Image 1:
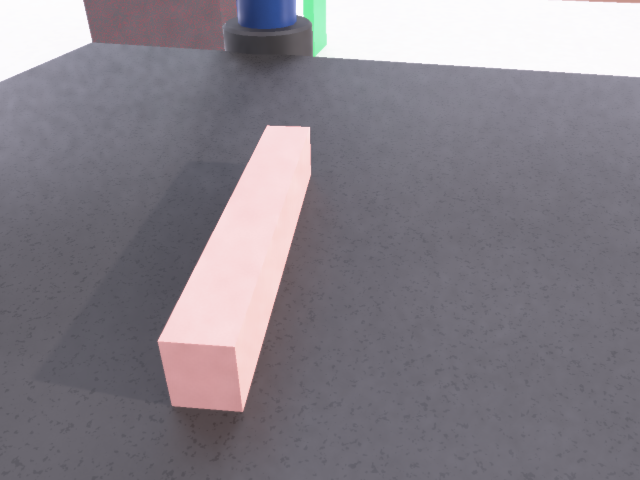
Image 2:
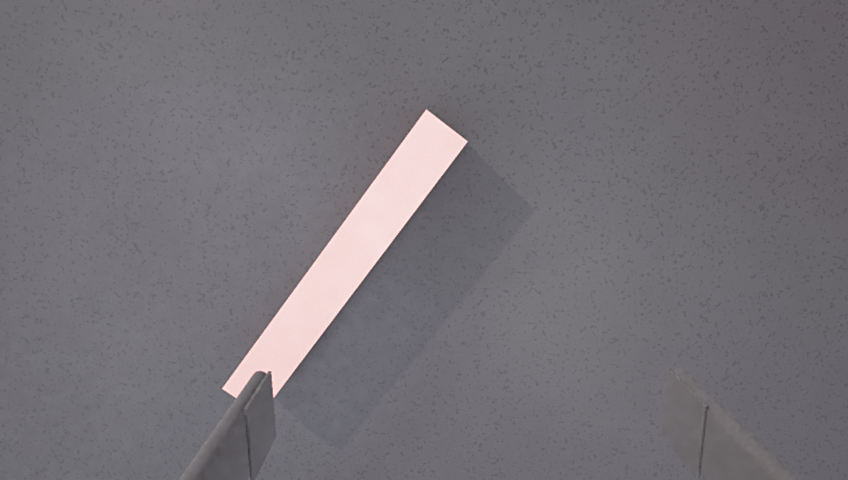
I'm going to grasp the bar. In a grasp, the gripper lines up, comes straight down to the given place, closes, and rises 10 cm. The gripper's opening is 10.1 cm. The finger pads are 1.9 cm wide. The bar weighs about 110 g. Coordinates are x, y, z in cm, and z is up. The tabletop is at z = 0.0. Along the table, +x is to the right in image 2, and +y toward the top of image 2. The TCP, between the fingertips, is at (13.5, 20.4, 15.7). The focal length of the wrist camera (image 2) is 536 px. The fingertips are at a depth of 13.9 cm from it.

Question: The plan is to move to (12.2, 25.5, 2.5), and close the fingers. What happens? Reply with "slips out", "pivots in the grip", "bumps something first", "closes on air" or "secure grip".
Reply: secure grip
